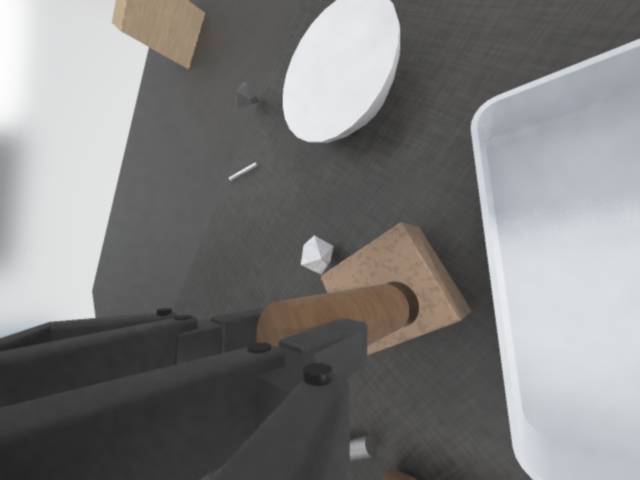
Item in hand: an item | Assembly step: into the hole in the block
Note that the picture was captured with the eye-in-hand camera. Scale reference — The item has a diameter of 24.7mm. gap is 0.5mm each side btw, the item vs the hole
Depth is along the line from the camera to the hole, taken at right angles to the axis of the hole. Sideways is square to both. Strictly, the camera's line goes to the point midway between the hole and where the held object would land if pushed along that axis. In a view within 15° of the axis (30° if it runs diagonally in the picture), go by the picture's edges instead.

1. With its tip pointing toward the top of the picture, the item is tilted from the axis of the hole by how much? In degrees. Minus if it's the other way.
0

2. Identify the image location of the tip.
[386, 307]

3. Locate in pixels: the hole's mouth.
[396, 304]

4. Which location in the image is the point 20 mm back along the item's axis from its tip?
[367, 313]

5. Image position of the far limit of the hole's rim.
[377, 310]

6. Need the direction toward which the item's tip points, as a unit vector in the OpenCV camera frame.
[0.64, 0.06, 0.76]

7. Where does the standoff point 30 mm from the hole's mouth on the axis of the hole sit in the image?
[370, 312]

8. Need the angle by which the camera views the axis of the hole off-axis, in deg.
25

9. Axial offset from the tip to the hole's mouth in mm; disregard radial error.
13 mm

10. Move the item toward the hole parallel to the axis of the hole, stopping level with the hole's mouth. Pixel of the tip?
[396, 304]

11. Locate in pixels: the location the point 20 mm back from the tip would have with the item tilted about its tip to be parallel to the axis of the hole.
[367, 313]
